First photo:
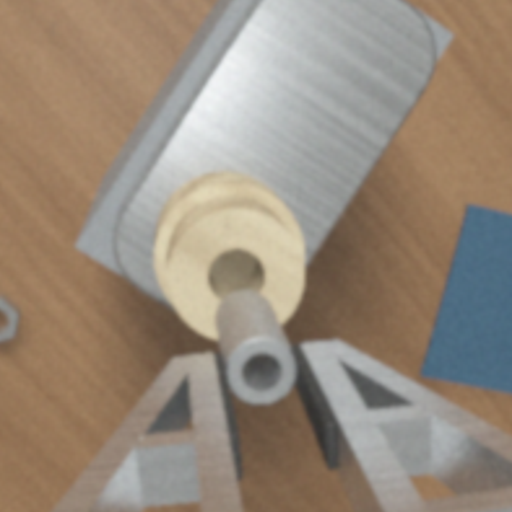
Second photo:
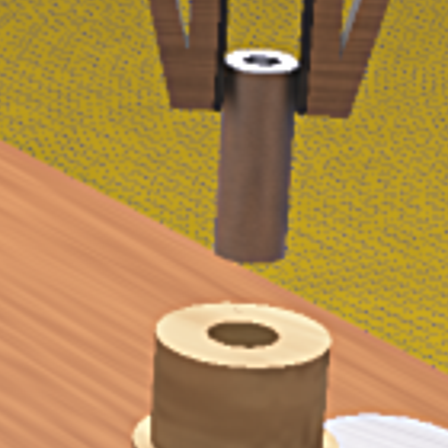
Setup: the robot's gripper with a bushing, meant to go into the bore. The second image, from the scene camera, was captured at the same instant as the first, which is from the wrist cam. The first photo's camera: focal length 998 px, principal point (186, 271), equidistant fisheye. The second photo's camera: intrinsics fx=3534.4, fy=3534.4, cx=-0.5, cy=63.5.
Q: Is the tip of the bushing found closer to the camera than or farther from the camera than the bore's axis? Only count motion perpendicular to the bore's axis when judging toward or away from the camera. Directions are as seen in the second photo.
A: closer
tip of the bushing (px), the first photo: (244, 318)
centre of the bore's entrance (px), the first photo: (236, 276)
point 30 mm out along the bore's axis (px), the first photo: (255, 333)
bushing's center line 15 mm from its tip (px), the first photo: (255, 351)
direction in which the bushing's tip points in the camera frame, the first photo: [-0.03, -0.22, 0.97]
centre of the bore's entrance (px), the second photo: (243, 334)
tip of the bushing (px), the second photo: (249, 251)
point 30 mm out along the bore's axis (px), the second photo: (258, 93)
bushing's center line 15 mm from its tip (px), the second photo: (257, 129)
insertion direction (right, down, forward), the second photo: [-0.04, 0.96, 0.29]
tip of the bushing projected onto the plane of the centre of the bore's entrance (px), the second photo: (243, 344)
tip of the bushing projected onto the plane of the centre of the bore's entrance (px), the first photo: (238, 298)
